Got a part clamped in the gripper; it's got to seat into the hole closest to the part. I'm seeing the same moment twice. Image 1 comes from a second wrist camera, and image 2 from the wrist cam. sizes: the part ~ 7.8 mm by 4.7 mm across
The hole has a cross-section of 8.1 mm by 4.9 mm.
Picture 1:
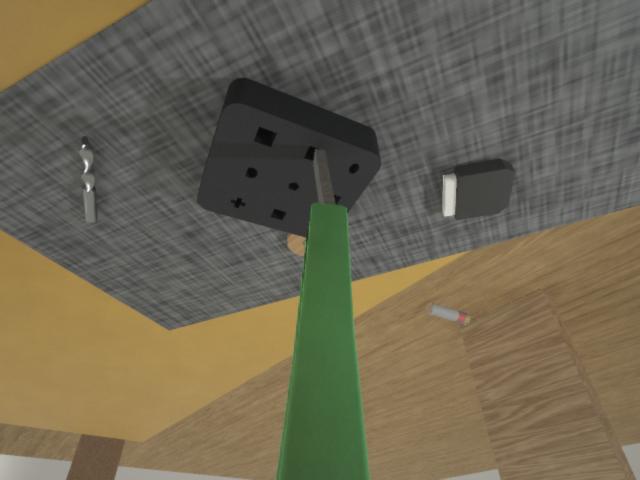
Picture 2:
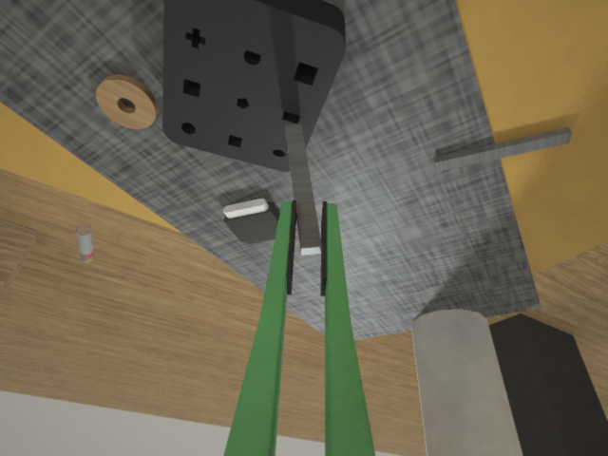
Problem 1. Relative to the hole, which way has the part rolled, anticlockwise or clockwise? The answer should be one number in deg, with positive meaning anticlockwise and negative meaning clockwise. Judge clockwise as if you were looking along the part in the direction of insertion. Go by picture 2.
+17

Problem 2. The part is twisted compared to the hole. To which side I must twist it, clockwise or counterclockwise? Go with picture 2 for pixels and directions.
Clockwise

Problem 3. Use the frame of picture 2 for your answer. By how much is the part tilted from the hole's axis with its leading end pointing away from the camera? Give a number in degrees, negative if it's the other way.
-1

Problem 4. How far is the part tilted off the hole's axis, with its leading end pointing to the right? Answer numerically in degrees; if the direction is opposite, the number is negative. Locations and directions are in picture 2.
-10

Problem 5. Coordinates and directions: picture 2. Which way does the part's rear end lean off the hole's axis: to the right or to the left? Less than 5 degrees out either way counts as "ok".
Right

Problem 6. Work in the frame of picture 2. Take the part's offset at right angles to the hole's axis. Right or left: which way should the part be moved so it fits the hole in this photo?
left

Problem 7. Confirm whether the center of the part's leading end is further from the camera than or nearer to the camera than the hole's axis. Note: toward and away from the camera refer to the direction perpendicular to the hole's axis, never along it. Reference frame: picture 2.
Further

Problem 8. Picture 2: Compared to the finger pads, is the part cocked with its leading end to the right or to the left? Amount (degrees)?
9 degrees left
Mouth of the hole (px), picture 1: [311, 153]
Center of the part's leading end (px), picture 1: [319, 156]
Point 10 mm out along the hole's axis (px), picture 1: [311, 166]
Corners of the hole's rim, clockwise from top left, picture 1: [310, 145], [319, 149], [312, 161], [303, 158]
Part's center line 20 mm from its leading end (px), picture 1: [322, 178]
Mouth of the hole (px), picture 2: [291, 117]
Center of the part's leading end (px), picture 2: [293, 128]
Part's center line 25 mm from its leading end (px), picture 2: [298, 165]
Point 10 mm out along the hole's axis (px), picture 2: [289, 130]
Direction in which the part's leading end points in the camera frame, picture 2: [-0.11, -0.81, 0.57]
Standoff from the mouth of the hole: 3.6 mm
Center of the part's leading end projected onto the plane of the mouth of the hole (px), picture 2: [293, 123]
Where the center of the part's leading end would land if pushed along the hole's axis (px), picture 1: [318, 152]
